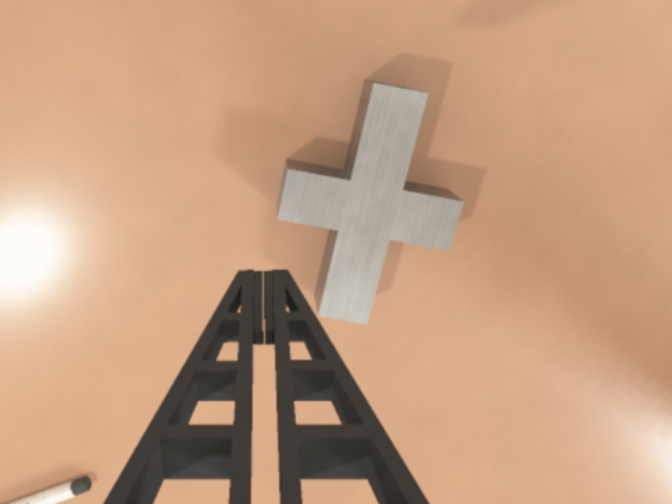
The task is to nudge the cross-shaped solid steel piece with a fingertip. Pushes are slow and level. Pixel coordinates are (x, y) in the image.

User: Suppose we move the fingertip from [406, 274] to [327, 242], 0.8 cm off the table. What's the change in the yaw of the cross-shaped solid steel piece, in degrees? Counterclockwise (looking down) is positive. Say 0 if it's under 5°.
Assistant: -31

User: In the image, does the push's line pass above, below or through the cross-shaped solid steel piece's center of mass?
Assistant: Below it

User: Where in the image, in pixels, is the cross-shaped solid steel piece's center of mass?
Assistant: [365, 203]

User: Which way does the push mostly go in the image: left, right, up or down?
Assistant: left
